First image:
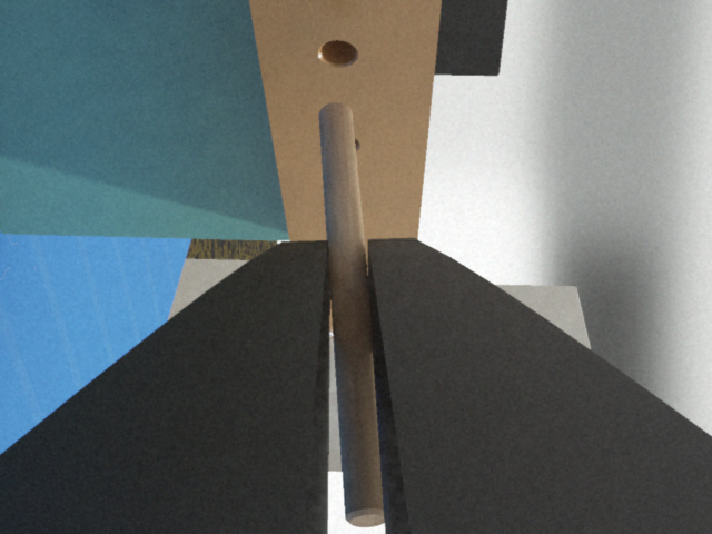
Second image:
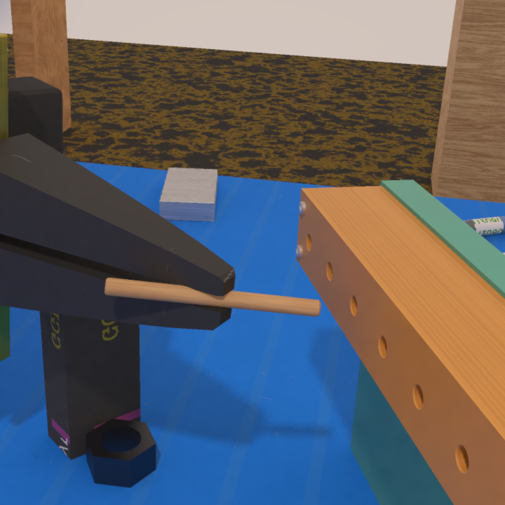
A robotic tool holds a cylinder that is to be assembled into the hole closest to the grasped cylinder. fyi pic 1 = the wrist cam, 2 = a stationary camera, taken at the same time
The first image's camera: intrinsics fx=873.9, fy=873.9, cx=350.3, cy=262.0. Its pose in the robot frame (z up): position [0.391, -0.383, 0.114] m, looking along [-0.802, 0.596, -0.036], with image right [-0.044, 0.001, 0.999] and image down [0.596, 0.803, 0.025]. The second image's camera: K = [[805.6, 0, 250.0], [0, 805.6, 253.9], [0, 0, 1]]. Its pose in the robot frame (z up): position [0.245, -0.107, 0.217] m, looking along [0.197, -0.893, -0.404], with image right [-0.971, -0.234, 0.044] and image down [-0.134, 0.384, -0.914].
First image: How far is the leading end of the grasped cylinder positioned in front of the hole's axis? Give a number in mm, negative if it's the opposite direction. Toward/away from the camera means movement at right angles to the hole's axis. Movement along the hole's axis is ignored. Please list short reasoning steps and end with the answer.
The first image: tip at (335,112), hole at (338,54)
The second image: tip at (319,308), hole at (353,305)
Let g be the gap along the axis, d the offset away from the first image's camera, and s the offset to the right in the first image
s ≈ 0.1 mm
In the first image it looks 8.7 mm out along the axis: 0.76 g + 0.66 d = 8.7
In the second image it looks 10.3 mm out along the axis: 0.94 g - 0.28 d - 0.18 s = 10.3
Solving: g = 11.1 mm, d = 0.4 mm
=> -0.4

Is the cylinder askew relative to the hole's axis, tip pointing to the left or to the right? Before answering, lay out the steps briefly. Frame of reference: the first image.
Tip at (335,112)
50 mm back along its center line: (359,409)
If it were straight, that would be at (316,431)
The difference has a component of 39.9 px to the right
At about 8.14 px/mm, that's 39.9 / 8.14 = 4.9 mm
Its back end leans asin(4.9 / 50) = 6° that way, so its tip points to the left
=> left

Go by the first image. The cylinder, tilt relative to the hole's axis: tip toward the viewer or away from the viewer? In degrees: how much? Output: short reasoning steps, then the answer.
If it were straight, the cylinder would be seen about 53° from end-on
It's seen about 44° from end-on
Its back end leans 53 - 44 = 9° toward the viewer, so its tip points away from the viewer
=> 9 deg away

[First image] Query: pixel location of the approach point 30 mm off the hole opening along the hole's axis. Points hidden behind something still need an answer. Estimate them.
(328,217)

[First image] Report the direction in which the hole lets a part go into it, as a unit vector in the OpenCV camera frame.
[0.04, -0.89, 0.46]

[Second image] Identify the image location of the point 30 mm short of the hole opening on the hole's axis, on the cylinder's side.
(257,311)

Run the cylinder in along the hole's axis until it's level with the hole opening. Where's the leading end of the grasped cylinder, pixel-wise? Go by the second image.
(354,306)

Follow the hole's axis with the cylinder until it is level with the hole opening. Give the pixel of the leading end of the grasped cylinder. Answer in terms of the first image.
(338,56)
